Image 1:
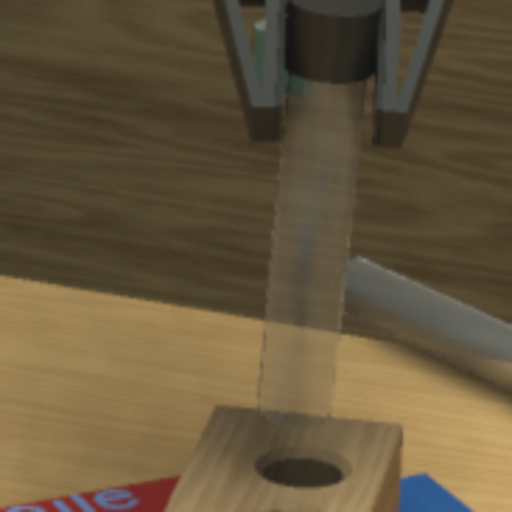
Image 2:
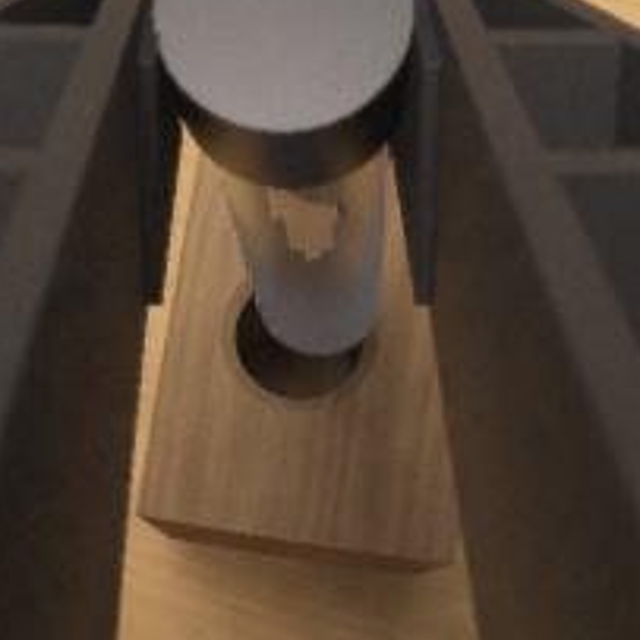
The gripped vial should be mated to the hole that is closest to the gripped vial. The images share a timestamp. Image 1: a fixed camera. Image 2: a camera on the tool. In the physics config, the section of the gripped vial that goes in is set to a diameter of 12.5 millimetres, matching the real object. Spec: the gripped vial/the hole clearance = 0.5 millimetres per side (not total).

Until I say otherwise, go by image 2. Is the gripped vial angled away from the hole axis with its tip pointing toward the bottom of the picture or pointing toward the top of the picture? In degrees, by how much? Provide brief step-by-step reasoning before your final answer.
Tip at x=320, y=295
50 mm back along its center line: x=298, y=133
If it were straight, that would be at x=336, y=158
The difference has a component of 22.8 px toward the top of the picture
At about 13.65 px/mm, that's 22.8 / 13.65 = 1.7 mm
Its tail end leans asin(1.7 / 50) = 2° that way, so its tip points toward the bottom of the picture
Final answer: 2 degrees down
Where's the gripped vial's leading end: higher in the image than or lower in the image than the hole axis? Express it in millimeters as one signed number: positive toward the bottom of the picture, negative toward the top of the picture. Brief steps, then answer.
Tip at x=320, y=295, hole at x=299, y=334
Gap along the axis ≈ 10.9 mm
Pushed straight in, it lands at x=317, y=314
Its miss has a component of 20.9 px toward the top of the picture
Scale that way ≈ 9.29 px/mm
Offset = 20.9 / 9.29 = 2.2 mm
Final answer: -2.2
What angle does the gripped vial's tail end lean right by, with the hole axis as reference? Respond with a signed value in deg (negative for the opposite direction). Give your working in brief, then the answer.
Tip at x=320, y=295
50 mm back along its center line: x=298, y=133
If it were straight, that would be at x=336, y=158
The difference has a component of 38.7 px left
At about 14.31 px/mm, that's 38.7 / 14.31 = 2.7 mm
Its tail end leans asin(2.7 / 50) = 3° that way, so its tip points right
Final answer: -3
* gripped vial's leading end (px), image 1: x=294, y=412
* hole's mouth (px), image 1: x=303, y=467
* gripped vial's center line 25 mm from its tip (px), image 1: x=307, y=274
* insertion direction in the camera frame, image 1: [-0.04, 0.94, 0.34]
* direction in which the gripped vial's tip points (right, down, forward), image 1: [-0.09, 0.92, 0.37]
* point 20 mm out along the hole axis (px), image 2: x=301, y=299
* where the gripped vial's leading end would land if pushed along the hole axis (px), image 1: x=291, y=472
